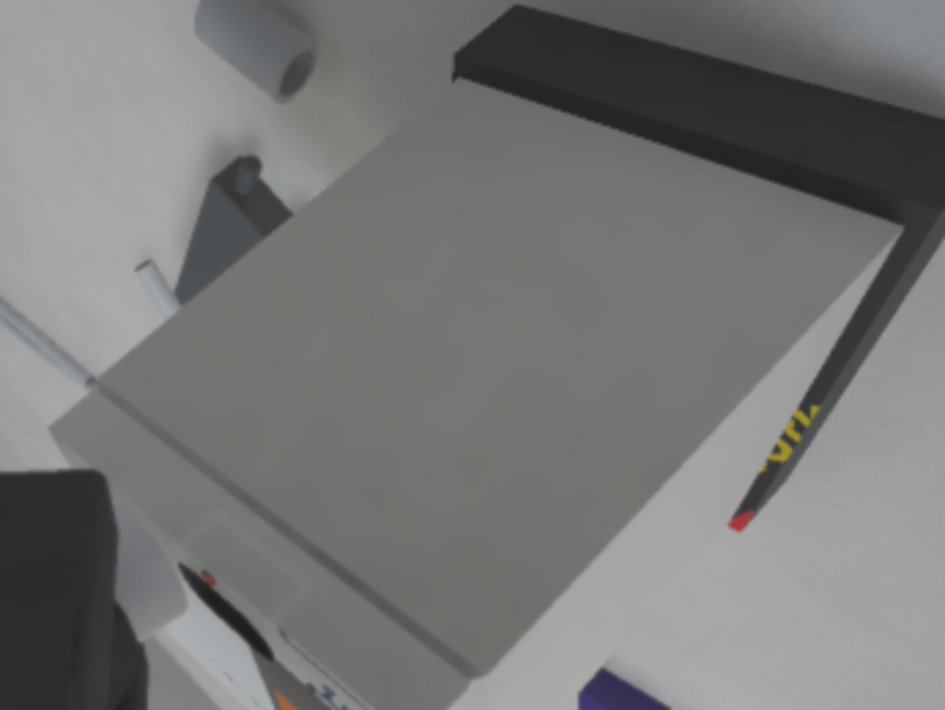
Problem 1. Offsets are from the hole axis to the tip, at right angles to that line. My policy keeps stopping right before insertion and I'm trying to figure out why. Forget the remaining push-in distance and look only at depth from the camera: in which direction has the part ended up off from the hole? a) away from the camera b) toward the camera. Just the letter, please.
b
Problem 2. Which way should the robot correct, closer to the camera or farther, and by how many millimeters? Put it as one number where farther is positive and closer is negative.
+8 mm
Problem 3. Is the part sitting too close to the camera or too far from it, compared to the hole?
Too close
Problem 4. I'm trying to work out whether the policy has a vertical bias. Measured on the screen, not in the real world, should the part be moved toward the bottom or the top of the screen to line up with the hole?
Bottom
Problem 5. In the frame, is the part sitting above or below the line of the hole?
Above
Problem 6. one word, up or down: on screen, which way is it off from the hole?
up
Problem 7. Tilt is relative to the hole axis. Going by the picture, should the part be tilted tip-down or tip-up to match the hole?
tip-up
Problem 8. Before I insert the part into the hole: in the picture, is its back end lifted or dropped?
Lifted
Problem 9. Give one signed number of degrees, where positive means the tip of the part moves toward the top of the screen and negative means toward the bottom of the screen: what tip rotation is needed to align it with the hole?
10.6
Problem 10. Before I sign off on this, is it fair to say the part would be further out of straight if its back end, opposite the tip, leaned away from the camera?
No
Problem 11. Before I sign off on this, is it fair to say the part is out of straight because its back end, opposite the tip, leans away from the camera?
No
